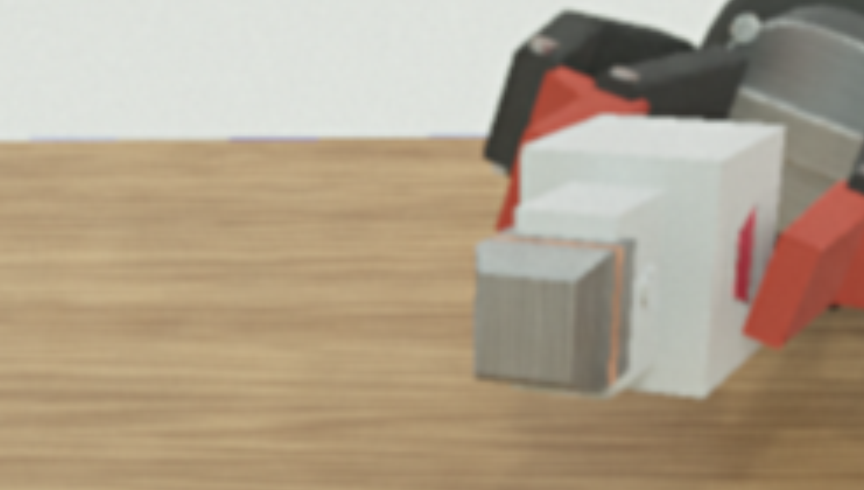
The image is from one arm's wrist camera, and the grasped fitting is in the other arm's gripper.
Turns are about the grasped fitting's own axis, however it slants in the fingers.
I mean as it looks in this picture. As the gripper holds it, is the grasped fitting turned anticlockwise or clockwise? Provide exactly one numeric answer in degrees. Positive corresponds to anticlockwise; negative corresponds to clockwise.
17
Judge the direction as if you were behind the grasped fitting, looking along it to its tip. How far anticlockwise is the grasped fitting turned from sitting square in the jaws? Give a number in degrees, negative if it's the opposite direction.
-17
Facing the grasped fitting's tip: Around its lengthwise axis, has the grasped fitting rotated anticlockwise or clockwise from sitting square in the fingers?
Anticlockwise
